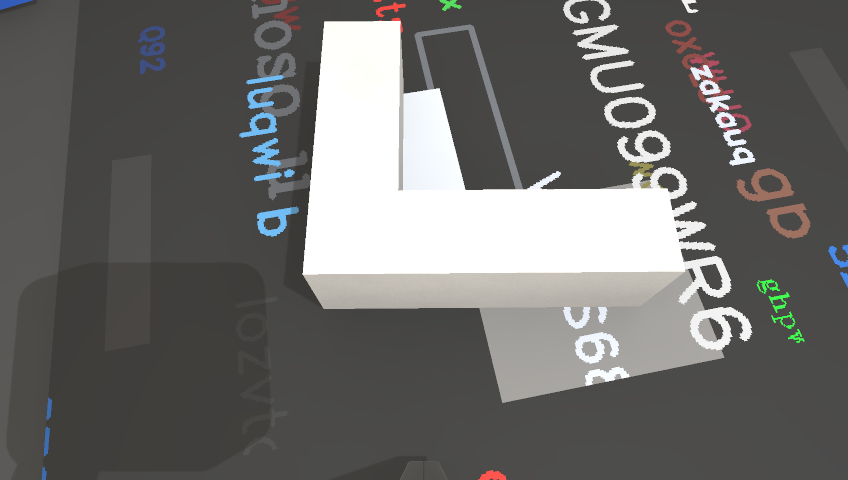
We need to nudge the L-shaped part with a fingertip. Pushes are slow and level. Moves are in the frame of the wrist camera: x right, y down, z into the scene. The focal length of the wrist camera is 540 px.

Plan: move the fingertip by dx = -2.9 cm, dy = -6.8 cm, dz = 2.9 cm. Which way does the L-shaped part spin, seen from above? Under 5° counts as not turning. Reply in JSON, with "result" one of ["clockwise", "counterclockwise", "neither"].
{"result": "clockwise"}
